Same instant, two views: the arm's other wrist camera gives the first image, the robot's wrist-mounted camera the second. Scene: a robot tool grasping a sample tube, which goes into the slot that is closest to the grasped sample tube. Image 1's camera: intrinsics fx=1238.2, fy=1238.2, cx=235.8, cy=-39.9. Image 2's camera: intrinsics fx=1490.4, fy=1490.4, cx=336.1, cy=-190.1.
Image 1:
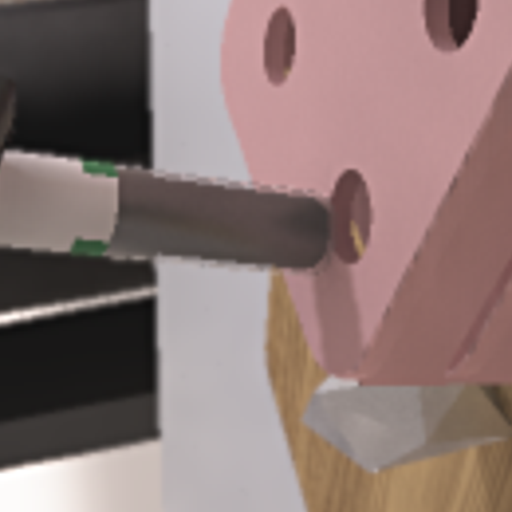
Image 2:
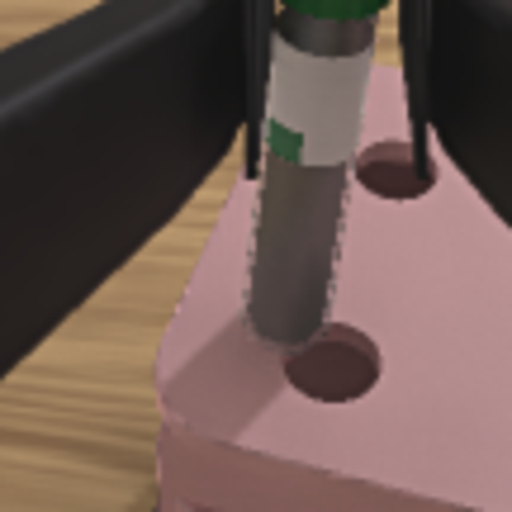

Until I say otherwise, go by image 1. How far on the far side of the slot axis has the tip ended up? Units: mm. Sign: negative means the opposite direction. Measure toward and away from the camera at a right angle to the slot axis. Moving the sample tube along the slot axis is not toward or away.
+7.2
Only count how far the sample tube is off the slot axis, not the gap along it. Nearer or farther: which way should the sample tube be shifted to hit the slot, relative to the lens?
Nearer
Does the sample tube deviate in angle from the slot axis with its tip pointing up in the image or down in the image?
Down
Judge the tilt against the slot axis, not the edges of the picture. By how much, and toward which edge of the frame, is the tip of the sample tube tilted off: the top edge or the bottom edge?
4° toward the bottom edge
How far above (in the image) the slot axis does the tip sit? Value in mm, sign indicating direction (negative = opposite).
-2.3
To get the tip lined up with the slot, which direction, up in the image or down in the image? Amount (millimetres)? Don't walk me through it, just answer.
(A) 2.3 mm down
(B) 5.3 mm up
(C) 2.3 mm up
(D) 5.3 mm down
C
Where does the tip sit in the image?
(320, 234)
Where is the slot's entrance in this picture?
(349, 216)
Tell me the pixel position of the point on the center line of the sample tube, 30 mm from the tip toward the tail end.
(92, 208)
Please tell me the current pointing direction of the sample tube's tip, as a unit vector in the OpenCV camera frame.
[0.92, 0.18, 0.34]
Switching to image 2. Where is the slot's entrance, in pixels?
(332, 361)
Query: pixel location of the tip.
(284, 322)
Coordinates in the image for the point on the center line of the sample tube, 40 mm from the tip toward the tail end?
(322, 48)
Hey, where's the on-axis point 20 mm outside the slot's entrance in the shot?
(341, 234)
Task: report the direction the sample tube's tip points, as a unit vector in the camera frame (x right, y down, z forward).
[-0.12, 0.88, 0.46]
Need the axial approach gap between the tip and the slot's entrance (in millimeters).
0.5 mm
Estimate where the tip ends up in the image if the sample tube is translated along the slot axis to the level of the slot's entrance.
(284, 325)
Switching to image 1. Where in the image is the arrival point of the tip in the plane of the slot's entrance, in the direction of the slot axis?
(324, 234)
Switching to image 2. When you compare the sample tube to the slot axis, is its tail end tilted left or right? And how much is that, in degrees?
Right, 4°
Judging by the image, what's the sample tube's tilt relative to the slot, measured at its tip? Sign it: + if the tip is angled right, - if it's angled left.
-4°
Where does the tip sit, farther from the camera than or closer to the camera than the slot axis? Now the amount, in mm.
Farther, 4.8 mm
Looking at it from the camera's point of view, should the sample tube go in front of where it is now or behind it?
front
